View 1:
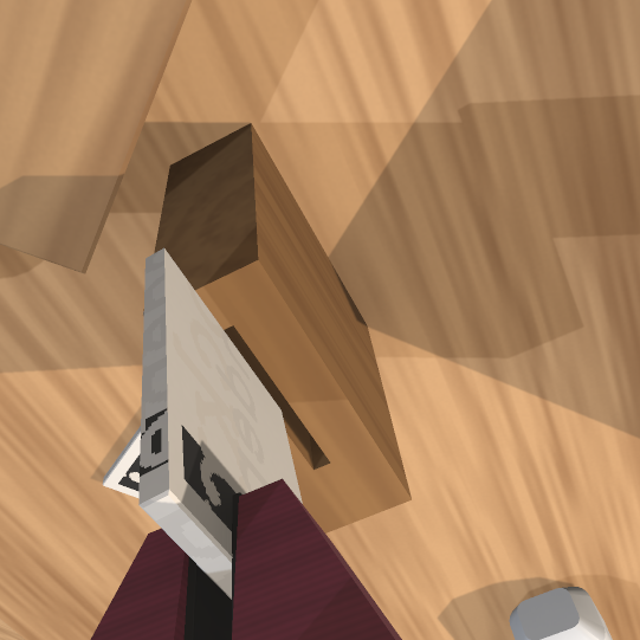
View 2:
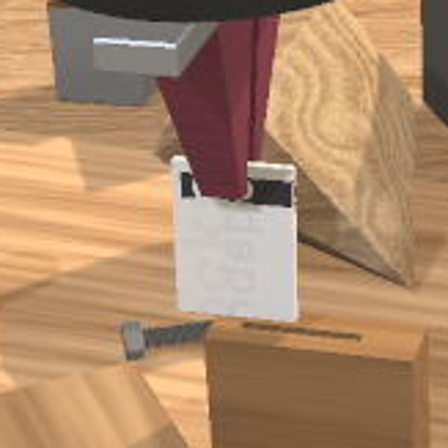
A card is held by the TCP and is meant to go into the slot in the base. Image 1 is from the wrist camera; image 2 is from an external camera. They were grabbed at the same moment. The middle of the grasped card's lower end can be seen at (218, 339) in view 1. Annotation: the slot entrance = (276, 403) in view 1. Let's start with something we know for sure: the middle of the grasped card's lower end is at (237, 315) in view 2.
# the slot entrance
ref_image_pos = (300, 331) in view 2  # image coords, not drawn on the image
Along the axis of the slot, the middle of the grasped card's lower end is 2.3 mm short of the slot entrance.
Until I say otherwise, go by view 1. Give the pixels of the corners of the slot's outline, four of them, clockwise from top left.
(213, 334), (233, 325), (330, 463), (313, 470)

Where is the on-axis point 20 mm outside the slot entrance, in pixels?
(286, 548)

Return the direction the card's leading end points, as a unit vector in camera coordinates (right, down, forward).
[-0.16, -0.51, 0.85]

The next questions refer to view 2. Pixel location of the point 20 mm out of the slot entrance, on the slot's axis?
(296, 241)

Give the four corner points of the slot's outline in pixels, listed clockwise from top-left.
(243, 321), (362, 334), (359, 341), (239, 327)

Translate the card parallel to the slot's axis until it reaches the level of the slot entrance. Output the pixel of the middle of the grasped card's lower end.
(238, 325)

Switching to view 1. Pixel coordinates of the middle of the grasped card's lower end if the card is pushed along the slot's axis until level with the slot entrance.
(219, 326)

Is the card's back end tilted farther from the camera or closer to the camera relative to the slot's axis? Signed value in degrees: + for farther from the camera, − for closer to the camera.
-3

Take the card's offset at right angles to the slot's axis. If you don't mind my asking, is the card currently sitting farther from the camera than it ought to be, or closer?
closer

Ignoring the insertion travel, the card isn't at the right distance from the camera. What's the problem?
It's too close to the camera.

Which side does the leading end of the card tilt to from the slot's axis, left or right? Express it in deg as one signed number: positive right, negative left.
-5
